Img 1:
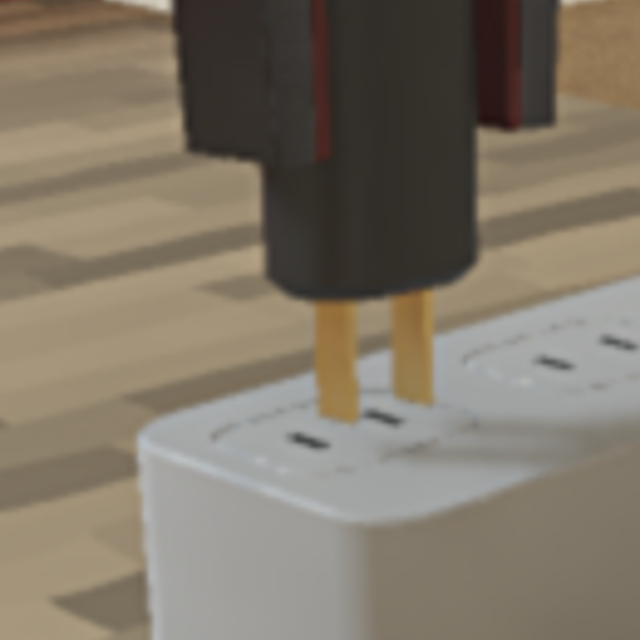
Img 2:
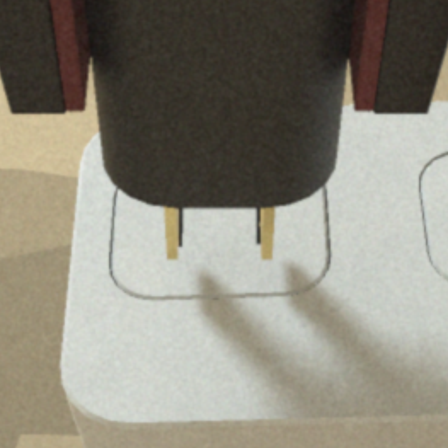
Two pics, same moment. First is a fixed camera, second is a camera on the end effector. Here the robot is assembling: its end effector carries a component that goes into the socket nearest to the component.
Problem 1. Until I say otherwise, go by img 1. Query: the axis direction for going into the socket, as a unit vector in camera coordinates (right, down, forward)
[0.02, 0.94, 0.34]
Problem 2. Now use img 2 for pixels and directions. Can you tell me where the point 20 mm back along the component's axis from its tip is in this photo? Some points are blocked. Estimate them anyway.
[219, 142]
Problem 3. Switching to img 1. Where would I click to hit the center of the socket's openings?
[345, 429]
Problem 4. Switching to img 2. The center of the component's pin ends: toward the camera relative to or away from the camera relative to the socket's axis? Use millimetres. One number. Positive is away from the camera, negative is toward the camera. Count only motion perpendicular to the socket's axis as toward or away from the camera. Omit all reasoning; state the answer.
-5.9
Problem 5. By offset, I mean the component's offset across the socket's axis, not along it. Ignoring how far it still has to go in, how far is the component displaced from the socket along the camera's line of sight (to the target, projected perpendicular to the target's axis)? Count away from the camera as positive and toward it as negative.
-5.9 mm
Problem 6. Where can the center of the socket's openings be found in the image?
[219, 225]
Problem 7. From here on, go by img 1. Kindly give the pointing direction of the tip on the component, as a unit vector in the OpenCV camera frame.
[0.01, 0.96, 0.28]
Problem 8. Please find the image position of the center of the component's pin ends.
[376, 411]
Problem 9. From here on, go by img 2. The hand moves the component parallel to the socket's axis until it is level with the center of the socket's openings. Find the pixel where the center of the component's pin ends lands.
[221, 259]
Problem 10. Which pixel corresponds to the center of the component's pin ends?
[219, 243]
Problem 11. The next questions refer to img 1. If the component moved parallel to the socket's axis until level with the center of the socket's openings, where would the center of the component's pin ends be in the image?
[377, 439]
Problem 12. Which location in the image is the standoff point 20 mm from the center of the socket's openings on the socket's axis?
[338, 278]
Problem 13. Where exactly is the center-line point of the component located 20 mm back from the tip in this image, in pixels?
[372, 255]
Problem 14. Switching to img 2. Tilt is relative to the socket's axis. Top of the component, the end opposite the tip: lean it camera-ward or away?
Camera-ward
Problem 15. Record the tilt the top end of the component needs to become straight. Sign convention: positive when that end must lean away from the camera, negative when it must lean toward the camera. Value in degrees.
-2°
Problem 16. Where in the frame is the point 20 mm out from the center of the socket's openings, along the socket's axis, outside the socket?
[209, 131]
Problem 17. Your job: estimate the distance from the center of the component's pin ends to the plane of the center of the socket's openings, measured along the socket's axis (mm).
3.6
